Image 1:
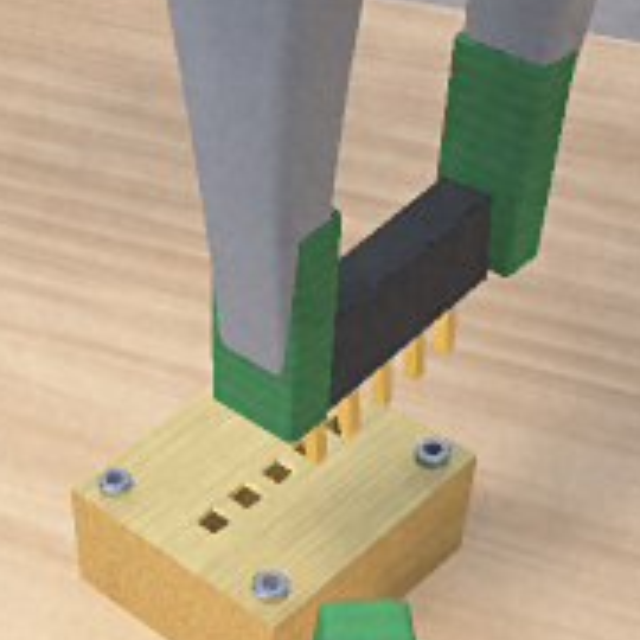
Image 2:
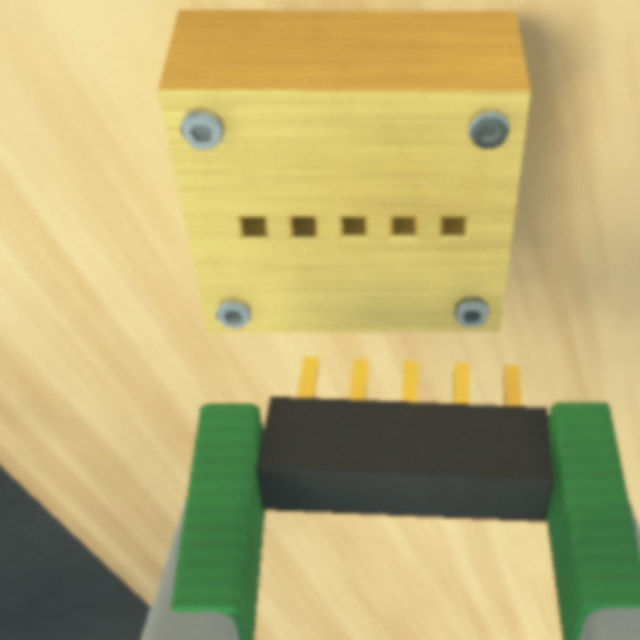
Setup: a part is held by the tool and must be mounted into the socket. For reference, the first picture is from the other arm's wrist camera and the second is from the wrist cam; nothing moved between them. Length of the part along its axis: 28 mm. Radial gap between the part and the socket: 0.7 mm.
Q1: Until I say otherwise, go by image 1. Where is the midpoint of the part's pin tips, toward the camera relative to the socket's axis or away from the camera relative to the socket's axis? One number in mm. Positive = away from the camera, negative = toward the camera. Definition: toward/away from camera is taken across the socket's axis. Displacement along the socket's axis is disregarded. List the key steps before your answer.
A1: Image 1: leading end at x=382, y=400, socket at x=278, y=470
Image 2: leading end at x=411, y=366, socket at x=354, y=228
Let g be the gap along the axis, d the offset away from image 1's camera, and s the offset to the right in image 1
s ≈ 16.2 mm
In image 1 it looks 11.4 mm out along the axis: 0.72 g + 0.69 d - 0.03 s = 11.4
In image 2 it looks 21.1 mm out along the axis: 0.61 g - 0.51 d + 0.61 s = 21.1
Solving: g = 17.5 mm, d = -1.0 mm
Answer: -1.0

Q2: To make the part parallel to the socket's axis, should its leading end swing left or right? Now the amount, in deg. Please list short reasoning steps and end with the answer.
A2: Leading end at x=382, y=400
20 mm back along its center line: x=380, y=298
If it were straight, that would be at x=393, y=297
The difference has a component of 13.0 px left
At about 6.78 px/mm, that's 13.0 / 6.78 = 1.9 mm
Its rear end leans asin(1.9 / 20) = 5° that way, so its leading end points right
Answer: 5° left
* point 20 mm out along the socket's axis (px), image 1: x=281, y=379
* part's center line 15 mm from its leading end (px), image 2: x=407, y=433
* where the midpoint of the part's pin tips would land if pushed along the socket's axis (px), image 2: x=408, y=293
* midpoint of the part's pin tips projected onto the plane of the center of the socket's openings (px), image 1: x=373, y=480

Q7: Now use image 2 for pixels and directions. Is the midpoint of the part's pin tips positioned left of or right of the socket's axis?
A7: right

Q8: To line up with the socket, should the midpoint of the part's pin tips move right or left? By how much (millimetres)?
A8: 8.9 mm left
